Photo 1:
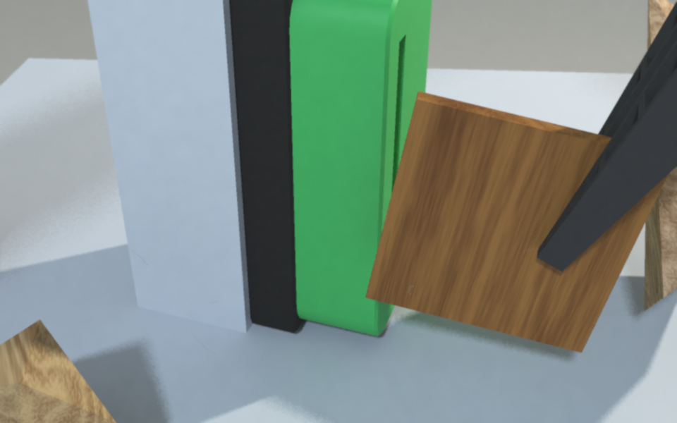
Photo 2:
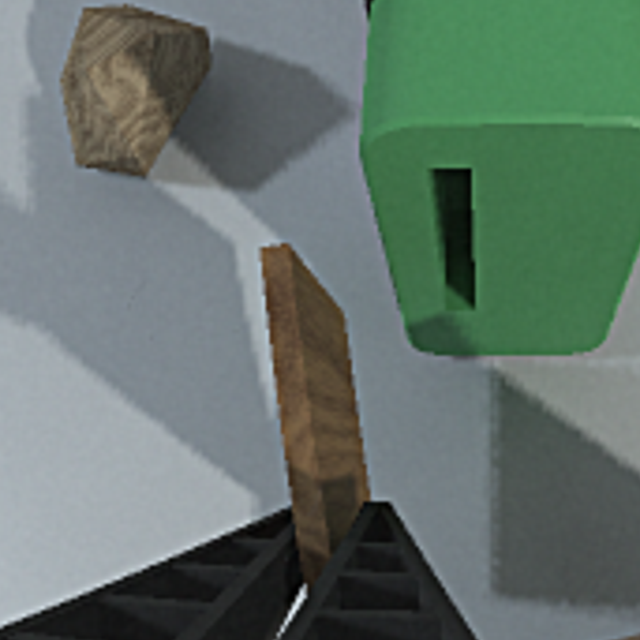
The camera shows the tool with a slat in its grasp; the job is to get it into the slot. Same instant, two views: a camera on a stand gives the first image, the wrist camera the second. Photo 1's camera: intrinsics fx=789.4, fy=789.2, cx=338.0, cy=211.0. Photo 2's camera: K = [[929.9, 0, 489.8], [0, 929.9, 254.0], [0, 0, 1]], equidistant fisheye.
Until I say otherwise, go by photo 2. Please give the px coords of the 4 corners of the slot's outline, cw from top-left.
(427, 168), (471, 168), (476, 311), (445, 311)

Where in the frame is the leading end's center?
(309, 285)

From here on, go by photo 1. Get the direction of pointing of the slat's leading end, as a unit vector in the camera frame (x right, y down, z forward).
[-0.97, -0.24, 0.05]

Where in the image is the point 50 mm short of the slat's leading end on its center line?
(589, 251)

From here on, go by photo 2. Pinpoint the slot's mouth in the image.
(455, 252)

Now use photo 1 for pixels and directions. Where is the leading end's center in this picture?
(389, 202)

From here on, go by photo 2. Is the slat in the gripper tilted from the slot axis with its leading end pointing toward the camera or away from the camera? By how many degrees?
Toward, 9°

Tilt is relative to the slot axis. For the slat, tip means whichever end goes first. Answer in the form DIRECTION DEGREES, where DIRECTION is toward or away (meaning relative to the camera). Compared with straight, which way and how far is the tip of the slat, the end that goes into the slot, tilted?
toward 9

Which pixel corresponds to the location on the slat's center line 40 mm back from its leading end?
(340, 512)

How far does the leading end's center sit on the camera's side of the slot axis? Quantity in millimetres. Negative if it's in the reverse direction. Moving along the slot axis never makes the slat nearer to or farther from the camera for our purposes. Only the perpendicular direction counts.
-5.1

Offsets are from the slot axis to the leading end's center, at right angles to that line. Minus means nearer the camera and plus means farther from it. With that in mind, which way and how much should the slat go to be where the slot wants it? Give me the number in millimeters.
-5.1 mm

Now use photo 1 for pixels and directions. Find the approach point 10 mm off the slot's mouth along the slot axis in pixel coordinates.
(432, 151)

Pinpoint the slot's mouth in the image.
(396, 145)

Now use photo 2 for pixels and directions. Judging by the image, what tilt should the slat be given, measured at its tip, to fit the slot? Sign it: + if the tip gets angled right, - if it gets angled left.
10°

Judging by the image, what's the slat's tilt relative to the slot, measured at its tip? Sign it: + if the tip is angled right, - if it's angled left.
-10°

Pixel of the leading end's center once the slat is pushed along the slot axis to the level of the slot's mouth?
(311, 257)

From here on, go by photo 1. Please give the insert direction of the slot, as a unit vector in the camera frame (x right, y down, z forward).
[-0.94, -0.18, 0.27]

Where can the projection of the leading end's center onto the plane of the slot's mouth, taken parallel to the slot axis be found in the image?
(368, 198)
